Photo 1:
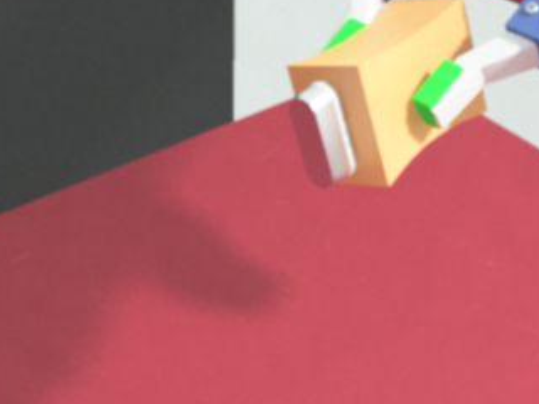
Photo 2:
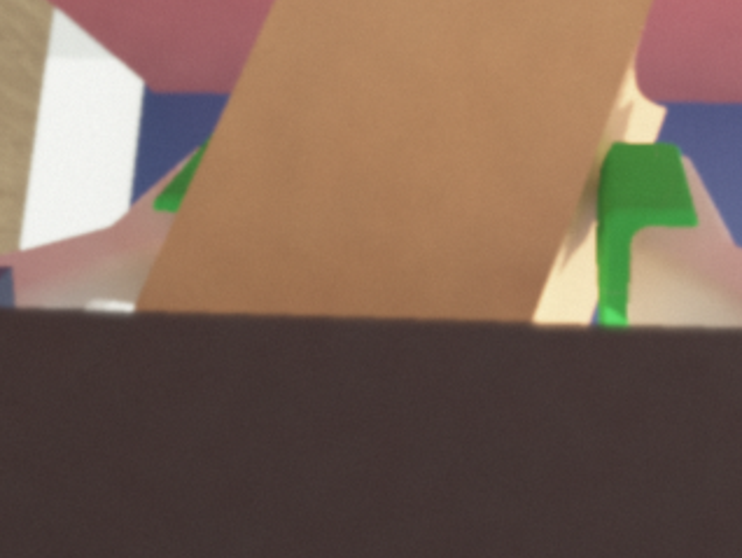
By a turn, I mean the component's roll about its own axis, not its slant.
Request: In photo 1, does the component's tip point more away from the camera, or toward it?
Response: toward
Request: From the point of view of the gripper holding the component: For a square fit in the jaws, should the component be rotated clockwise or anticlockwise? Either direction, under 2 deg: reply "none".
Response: anticlockwise
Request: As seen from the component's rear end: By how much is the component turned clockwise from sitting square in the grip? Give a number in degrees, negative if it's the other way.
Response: +19
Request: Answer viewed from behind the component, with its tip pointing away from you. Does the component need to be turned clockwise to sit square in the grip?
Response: no
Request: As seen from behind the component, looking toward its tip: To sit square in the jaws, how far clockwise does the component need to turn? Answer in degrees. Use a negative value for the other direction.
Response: -19
